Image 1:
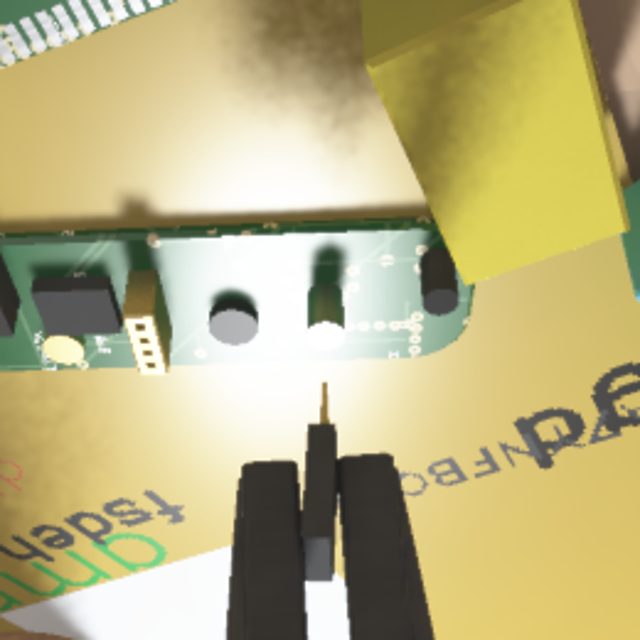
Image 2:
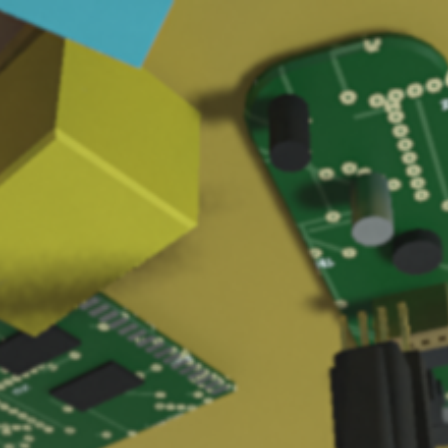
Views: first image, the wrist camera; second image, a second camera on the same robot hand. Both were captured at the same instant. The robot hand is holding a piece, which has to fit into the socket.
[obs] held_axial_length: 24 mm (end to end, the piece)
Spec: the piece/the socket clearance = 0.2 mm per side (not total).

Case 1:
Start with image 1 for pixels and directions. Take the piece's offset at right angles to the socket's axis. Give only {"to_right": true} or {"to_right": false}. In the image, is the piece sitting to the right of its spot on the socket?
{"to_right": true}
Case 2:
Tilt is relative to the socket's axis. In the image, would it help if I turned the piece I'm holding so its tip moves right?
No
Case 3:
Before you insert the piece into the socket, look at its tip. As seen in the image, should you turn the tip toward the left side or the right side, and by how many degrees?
The left side, 3 degrees
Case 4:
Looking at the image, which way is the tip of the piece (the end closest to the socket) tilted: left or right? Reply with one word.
right
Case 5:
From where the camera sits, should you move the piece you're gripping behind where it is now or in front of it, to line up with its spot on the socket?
Behind
